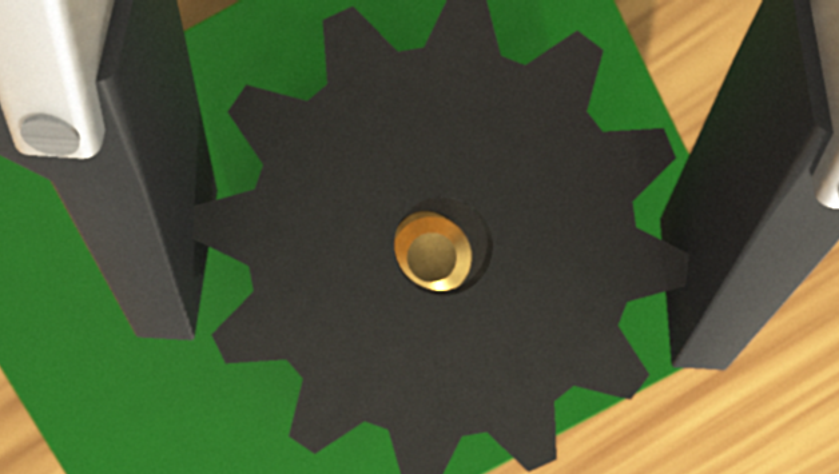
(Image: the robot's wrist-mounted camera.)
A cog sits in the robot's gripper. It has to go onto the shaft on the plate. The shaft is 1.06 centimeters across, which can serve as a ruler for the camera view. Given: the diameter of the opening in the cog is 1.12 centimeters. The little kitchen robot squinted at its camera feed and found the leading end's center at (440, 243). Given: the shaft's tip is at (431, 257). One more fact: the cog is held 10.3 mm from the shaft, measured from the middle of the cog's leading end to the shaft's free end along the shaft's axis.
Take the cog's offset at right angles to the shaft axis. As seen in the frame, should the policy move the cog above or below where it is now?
Below
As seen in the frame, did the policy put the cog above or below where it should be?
Above
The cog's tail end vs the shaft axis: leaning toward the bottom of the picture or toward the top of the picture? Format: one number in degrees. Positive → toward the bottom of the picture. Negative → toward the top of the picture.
-1
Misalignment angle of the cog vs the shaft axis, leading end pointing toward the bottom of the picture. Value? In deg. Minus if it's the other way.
1
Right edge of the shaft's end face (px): (456, 257)
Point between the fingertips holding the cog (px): (438, 275)
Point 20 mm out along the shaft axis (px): (437, 269)
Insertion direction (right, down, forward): [-0.04, -0.14, 0.99]
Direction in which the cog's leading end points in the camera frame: [-0.04, -0.12, 0.99]
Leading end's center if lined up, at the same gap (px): (434, 263)
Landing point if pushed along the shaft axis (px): (437, 239)
